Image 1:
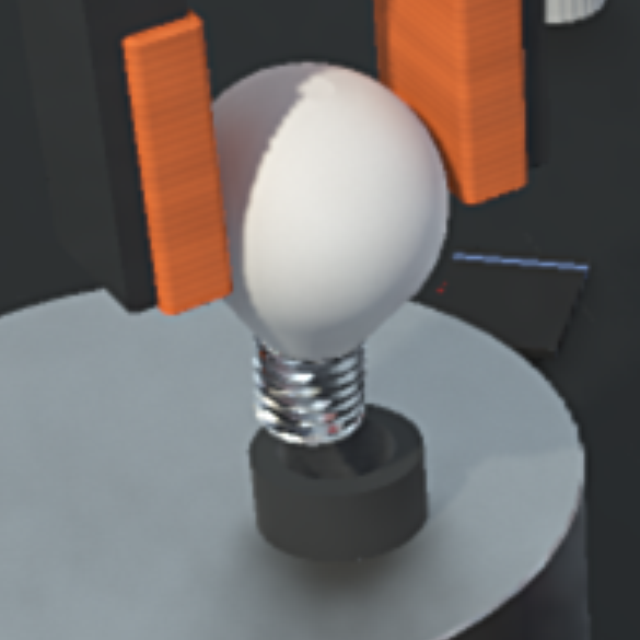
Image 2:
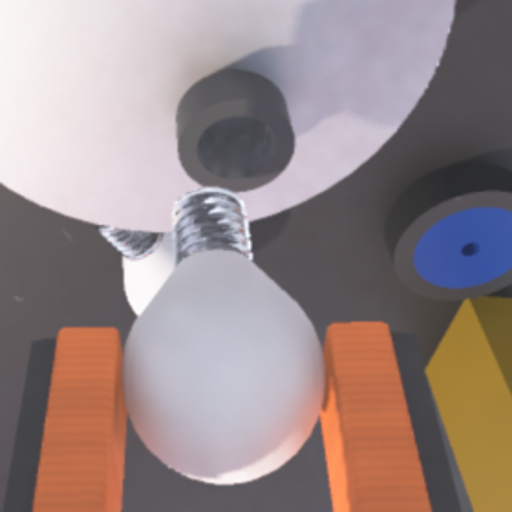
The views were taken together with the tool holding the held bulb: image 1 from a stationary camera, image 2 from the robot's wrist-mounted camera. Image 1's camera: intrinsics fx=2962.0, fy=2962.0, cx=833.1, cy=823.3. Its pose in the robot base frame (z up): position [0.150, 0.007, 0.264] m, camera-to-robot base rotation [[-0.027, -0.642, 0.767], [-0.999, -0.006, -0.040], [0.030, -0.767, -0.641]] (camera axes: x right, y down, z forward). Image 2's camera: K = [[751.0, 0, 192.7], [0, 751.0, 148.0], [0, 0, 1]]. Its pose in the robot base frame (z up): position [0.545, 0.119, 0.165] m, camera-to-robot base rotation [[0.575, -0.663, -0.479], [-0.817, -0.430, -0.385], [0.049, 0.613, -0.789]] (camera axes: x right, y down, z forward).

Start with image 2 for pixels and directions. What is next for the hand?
Tilt the held bulb's back end 10° toward the viewer, pivoting on its leading end. Move the held bulb 6.7 mm to the right and 4.9 mm toward the viewer. Then slide it straight in.
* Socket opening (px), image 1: (336,447)
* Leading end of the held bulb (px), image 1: (309,411)
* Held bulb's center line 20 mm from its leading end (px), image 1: (311,284)
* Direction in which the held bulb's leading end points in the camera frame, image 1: [-0.14, 0.67, 0.73]
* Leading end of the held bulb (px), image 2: (208,208)
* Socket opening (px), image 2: (236,148)
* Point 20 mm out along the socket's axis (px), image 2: (247,219)
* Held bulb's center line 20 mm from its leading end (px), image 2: (216,303)
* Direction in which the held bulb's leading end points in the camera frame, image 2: [-0.06, -0.74, 0.67]
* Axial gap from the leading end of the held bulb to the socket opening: 10.6 mm
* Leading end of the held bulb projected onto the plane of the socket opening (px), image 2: (204,172)
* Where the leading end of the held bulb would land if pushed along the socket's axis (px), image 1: (316,481)
